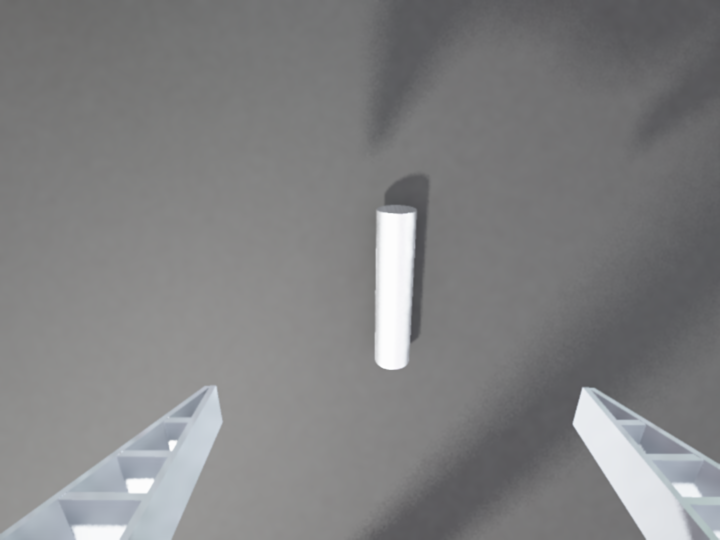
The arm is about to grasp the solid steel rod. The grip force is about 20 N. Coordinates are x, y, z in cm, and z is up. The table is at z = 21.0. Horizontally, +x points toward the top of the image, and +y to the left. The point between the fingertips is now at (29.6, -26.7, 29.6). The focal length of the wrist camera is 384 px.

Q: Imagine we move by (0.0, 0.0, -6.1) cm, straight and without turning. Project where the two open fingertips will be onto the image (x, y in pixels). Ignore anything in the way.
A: (267, 307) and (506, 307)

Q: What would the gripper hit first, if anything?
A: Nothing

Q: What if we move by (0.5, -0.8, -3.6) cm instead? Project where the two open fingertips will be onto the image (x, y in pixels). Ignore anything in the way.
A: (272, 325) and (552, 326)

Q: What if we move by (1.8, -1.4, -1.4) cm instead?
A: (271, 324) and (611, 326)

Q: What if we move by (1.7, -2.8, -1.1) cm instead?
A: (317, 336) and (665, 337)

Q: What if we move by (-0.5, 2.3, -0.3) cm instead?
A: (148, 408) and (491, 410)

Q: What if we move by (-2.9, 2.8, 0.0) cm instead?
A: (145, 475) and (470, 477)

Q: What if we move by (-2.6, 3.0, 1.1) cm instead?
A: (114, 502) and (472, 505)

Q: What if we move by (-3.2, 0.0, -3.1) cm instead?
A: (257, 412) and (520, 414)
